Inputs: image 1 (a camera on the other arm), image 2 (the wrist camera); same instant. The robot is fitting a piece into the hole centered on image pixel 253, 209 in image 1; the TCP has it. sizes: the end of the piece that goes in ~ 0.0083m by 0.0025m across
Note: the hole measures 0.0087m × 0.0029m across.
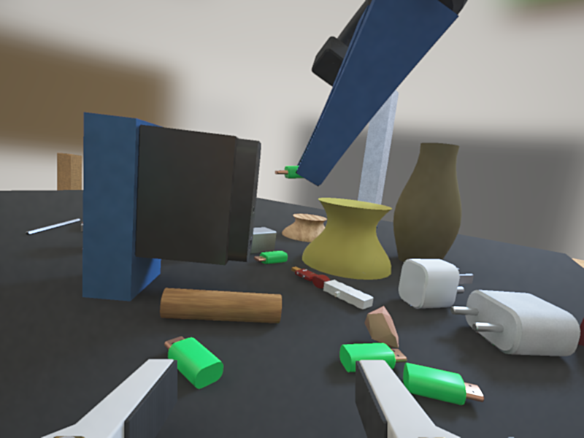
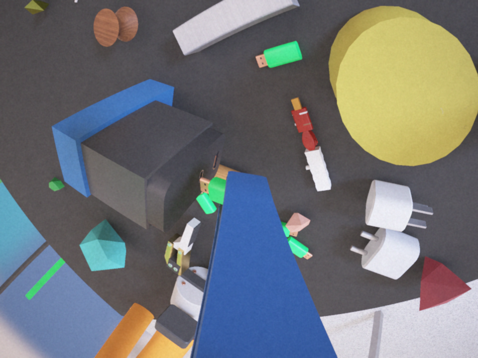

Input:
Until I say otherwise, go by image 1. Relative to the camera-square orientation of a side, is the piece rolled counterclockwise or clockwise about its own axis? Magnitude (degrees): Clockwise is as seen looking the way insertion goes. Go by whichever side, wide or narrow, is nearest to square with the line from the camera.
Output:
Can't tell exactly from this view: somewhere between 11° clockwise and 26° counterclockwise. A closer look or another angle would help.
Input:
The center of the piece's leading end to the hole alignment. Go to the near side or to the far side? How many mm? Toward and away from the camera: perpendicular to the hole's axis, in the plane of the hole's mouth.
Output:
15.3 mm to the near side
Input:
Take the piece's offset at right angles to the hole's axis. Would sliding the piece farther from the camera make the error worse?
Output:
Yes
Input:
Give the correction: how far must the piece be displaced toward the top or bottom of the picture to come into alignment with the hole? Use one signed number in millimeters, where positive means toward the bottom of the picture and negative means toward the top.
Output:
+24.7 mm
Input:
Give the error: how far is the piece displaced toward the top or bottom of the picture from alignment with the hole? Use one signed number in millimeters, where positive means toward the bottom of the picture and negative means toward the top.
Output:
-24.7 mm
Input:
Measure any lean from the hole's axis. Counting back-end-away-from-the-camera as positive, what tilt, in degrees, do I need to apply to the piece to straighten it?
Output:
-14 degrees
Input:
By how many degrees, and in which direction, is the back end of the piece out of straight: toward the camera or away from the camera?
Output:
14°, away from the camera
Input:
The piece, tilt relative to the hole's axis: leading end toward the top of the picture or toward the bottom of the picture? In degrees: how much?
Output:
8° down
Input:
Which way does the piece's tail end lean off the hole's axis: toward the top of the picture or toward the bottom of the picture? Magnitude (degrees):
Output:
8° up
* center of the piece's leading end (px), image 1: [276, 172]
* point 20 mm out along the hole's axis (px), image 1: [286, 213]
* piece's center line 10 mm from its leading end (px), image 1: [290, 172]
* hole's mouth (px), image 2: [200, 176]
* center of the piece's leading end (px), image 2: [201, 184]
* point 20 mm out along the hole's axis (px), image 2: [229, 190]
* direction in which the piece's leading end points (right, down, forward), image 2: [-0.87, -0.28, 0.40]
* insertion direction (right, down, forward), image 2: [-0.89, -0.41, 0.17]
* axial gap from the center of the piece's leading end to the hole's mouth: 11.0 mm
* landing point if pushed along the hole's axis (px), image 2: [183, 175]
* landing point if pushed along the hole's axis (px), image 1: [259, 170]
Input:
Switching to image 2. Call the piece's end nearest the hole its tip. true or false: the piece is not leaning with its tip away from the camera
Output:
false
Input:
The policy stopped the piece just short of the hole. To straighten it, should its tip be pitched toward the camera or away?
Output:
Its tip should be pitched toward the camera.
